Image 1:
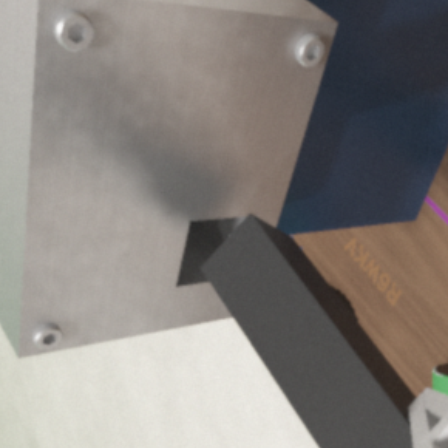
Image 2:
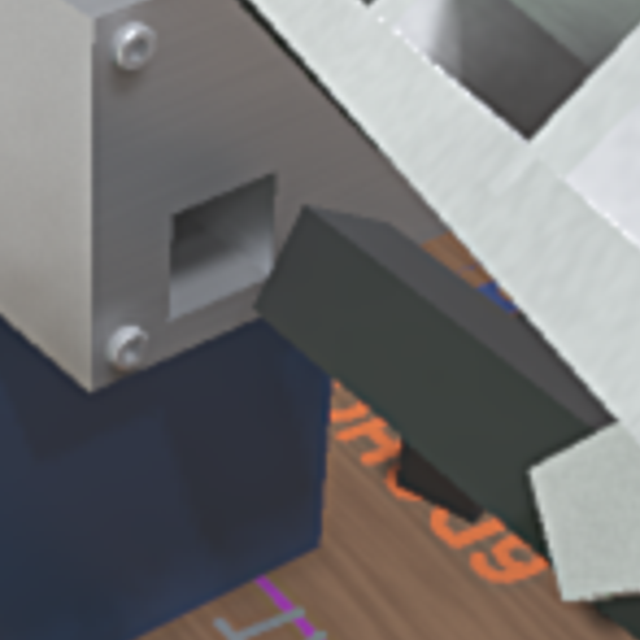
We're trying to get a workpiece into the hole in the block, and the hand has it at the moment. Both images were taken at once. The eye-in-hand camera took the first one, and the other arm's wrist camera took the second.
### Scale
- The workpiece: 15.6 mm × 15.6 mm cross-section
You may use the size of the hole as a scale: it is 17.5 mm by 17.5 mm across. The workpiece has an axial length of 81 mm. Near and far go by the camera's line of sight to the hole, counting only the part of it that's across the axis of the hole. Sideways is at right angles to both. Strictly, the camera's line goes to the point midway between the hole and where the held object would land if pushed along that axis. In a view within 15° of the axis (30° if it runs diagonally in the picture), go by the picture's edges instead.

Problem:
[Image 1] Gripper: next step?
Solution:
Swing the workpiece's rear end 5° right and 2° closer to the camera, pivoting on its leading end. Twist it 29° counterclockwise, as seen from its rear end. Move the workpiece 0.005 m left and 0.005 m farther from the camera. Then slide it straight in.
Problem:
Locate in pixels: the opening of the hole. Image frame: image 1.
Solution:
(216, 251)
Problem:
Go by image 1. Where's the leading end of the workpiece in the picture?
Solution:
(247, 251)
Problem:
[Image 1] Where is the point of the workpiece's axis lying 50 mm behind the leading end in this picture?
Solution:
(377, 432)
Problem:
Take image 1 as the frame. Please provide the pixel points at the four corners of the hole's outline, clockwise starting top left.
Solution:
(189, 221), (258, 215), (240, 277), (175, 287)
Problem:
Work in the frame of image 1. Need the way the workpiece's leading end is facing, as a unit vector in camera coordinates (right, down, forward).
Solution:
[-0.51, -0.72, 0.47]
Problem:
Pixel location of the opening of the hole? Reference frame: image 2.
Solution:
(222, 246)
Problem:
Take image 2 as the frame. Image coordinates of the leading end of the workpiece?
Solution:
(319, 264)
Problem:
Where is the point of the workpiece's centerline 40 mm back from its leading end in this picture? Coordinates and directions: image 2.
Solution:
(526, 430)
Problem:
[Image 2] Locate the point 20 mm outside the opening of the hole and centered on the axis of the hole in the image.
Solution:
(324, 321)
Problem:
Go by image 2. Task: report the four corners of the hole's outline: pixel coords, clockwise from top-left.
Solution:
(171, 214), (276, 170), (270, 276), (168, 321)
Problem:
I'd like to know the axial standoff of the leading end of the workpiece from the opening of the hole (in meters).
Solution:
0.011 m
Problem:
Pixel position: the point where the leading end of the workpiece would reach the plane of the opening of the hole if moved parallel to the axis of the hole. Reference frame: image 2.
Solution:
(265, 225)
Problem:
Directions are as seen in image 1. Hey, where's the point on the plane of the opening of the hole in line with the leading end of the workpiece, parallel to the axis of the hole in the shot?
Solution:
(222, 223)
